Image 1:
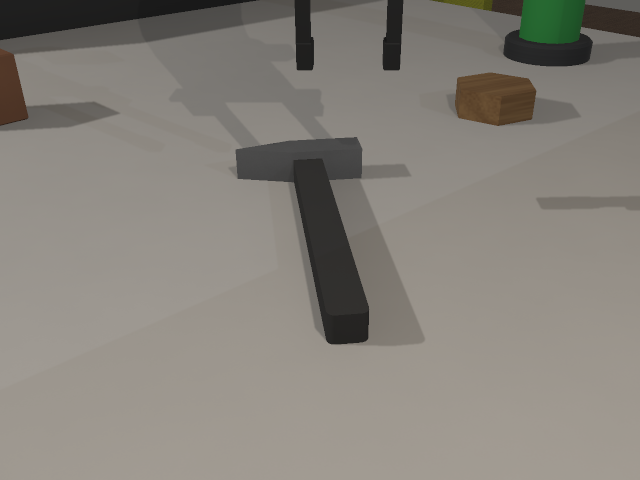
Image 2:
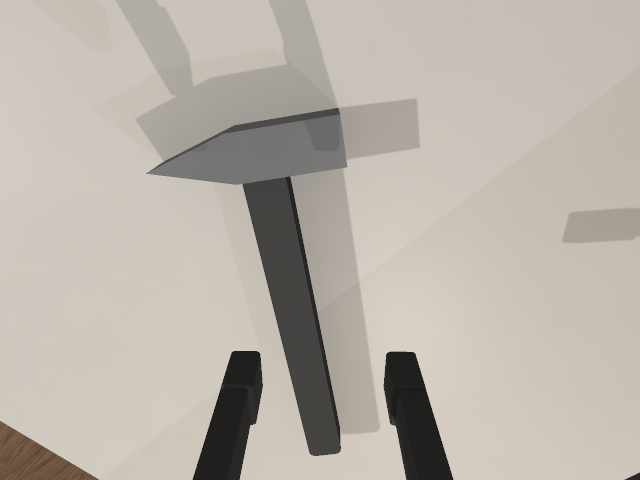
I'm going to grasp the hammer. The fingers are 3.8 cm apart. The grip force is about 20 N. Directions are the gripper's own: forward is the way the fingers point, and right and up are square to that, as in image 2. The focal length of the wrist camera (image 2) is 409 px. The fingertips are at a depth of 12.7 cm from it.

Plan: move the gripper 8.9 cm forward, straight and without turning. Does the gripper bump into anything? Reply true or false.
true

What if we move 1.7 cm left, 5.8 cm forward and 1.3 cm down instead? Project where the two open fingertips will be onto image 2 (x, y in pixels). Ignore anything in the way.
(242, 302) and (326, 302)

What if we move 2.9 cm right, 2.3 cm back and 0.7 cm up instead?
(364, 414) and (516, 415)

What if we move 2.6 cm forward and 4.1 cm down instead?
(276, 402) and (369, 402)

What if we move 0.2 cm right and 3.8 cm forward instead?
(279, 302) and (376, 302)

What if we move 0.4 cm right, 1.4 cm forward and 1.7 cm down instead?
(282, 379) and (388, 380)

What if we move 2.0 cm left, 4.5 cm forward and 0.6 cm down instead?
(230, 303) and (321, 304)

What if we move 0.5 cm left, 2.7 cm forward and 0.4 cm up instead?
(257, 309) and (360, 309)
